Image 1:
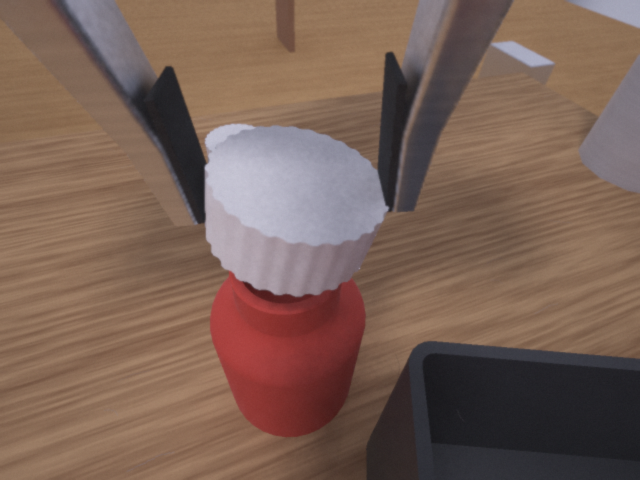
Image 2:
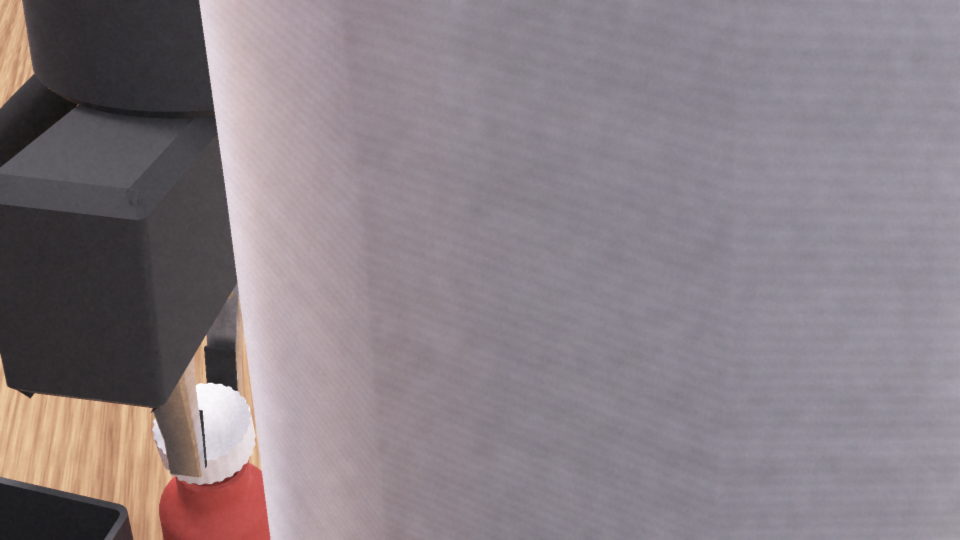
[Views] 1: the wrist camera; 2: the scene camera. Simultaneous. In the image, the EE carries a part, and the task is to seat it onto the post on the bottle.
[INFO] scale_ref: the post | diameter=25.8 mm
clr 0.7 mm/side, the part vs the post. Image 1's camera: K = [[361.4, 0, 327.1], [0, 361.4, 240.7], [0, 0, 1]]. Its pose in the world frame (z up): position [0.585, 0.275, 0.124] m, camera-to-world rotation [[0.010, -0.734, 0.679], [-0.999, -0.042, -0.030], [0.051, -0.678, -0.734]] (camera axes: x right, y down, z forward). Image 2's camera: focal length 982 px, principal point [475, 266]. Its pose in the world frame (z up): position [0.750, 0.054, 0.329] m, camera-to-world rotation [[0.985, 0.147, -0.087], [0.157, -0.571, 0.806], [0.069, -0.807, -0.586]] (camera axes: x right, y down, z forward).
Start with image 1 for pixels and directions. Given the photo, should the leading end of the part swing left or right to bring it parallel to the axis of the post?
right

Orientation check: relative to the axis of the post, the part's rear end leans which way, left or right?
right

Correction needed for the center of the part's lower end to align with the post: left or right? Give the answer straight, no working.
left
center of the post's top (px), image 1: [286, 263]
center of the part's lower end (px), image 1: [289, 229]
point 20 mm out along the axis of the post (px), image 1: [283, 195]
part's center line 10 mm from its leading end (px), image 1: [298, 191]
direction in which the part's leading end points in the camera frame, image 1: [-0.24, 0.66, 0.71]
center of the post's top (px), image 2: [211, 463]
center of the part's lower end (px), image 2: [208, 443]
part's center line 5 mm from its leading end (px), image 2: [206, 435]
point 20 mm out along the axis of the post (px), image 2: [206, 423]
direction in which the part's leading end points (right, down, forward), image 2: [-0.05, 0.68, 0.73]
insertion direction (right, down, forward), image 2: [-0.07, 0.81, 0.59]
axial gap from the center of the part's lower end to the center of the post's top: 11 mm
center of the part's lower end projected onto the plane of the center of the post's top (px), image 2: [211, 465]
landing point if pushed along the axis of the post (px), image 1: [290, 263]
